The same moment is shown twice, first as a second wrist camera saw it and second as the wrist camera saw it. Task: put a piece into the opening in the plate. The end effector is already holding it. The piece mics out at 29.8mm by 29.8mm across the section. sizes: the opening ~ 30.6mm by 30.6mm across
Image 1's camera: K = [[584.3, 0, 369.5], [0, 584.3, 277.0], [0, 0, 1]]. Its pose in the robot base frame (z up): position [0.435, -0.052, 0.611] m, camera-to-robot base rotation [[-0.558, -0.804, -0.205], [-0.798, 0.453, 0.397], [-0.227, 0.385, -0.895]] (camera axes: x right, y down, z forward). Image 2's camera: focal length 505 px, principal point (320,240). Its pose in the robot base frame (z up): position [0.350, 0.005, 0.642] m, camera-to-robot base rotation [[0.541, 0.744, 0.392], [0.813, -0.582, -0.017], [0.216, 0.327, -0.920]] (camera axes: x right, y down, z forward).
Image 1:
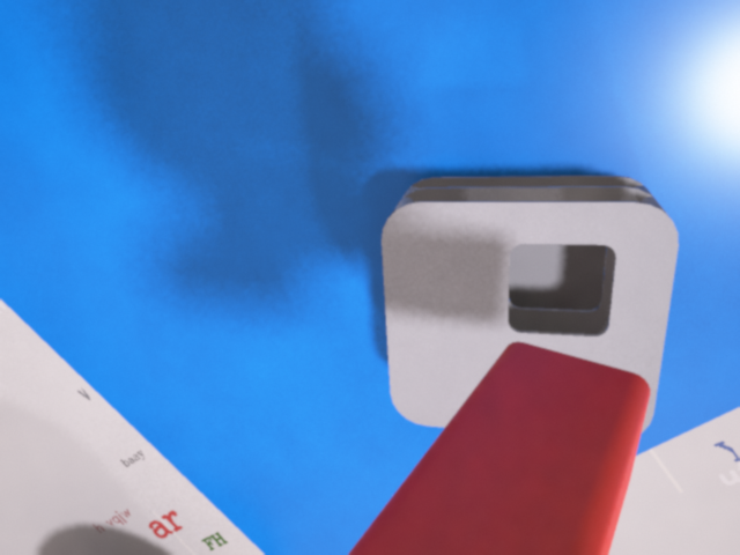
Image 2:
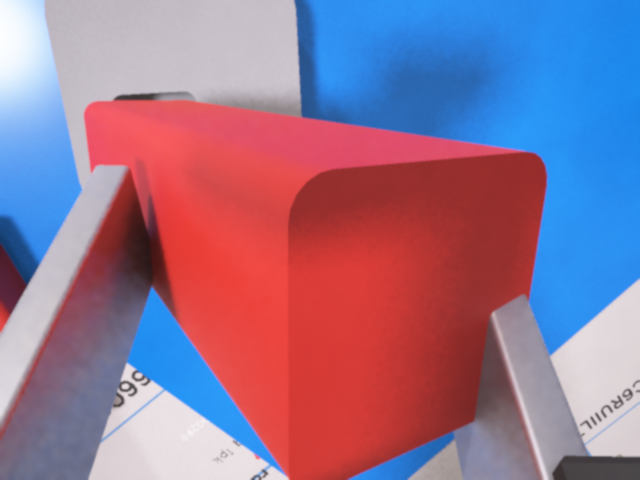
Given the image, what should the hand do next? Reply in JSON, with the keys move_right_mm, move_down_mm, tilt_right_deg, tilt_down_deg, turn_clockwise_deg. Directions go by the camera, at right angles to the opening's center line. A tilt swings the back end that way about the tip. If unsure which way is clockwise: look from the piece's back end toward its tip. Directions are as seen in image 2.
{"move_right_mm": -2.3, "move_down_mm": 2.1, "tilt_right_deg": -19, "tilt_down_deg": 1, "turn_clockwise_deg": -4}
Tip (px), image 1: (565,415)
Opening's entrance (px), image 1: (559,290)
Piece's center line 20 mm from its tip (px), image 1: (537,472)
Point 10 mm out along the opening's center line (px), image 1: (561,304)
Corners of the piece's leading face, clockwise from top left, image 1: (505,337), (654,378), (626,494), (494,445)
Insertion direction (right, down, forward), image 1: [0.23, -0.39, 0.89]
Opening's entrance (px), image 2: (159,134)
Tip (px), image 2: (149,157)
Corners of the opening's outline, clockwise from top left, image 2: (109,95), (195,90), (204,170), (124,177)
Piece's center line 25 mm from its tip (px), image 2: (175,173)
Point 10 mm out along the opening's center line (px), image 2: (157,138)
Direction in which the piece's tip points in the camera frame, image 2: [-0.52, -0.27, 0.81]
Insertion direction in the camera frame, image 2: [-0.22, -0.33, 0.92]
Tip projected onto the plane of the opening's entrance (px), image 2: (164,128)
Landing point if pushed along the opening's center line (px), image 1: (551,296)

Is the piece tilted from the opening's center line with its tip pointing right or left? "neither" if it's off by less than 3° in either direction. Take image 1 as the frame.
Right

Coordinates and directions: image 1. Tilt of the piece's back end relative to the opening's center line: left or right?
Left

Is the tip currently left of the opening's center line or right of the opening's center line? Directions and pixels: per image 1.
Left

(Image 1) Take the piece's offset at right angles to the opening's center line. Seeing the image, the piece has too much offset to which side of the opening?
The left
